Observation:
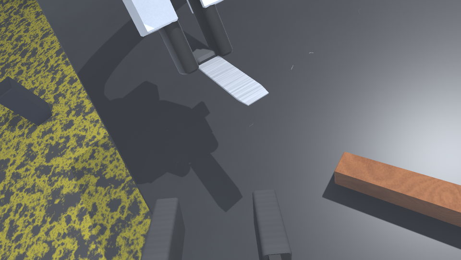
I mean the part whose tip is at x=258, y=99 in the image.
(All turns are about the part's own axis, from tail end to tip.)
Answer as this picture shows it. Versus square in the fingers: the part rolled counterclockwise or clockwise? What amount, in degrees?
0°
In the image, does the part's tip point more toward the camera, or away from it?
Toward
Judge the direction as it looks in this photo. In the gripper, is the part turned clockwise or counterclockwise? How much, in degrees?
0°
